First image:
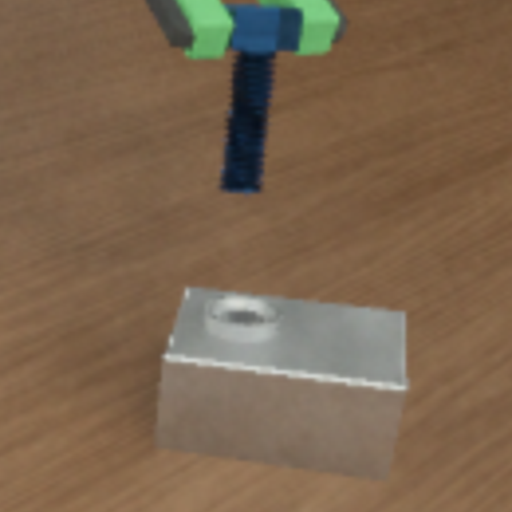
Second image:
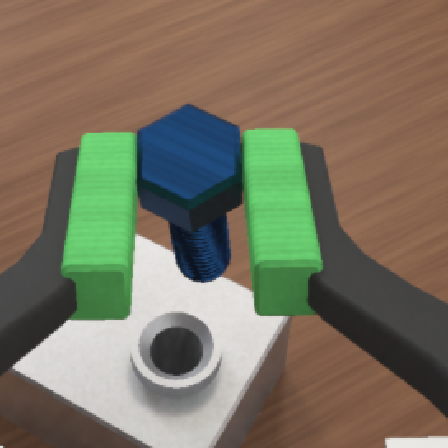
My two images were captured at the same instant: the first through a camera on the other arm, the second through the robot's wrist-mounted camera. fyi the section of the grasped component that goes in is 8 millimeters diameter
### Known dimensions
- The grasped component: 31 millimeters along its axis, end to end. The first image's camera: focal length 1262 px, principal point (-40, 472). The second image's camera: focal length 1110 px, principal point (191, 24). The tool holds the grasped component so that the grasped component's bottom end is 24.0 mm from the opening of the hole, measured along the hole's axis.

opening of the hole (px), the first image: (242, 310)
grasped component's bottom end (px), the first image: (239, 190)
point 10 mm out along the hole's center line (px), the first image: (249, 261)
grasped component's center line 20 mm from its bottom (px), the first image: (253, 73)
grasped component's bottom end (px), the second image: (203, 257)
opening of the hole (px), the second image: (176, 345)
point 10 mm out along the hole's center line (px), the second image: (176, 311)
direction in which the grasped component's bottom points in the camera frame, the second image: [0.07, 0.57, 0.82]
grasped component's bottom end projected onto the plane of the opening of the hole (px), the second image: (200, 344)
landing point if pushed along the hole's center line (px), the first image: (224, 312)

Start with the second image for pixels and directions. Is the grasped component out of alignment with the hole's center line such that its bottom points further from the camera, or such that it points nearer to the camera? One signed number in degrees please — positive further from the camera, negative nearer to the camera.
+11

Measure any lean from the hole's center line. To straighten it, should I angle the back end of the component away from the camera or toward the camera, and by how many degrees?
Away from the camera, 11 degrees

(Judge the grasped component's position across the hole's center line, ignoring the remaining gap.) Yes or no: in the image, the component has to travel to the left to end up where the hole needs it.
Yes

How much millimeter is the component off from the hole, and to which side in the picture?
4 mm to the right

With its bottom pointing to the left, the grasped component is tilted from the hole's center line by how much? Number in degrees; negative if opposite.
-4

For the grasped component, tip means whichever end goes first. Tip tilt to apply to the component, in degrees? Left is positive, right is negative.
+4°

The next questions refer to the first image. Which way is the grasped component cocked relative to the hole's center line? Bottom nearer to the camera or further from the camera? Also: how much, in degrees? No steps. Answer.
11° nearer
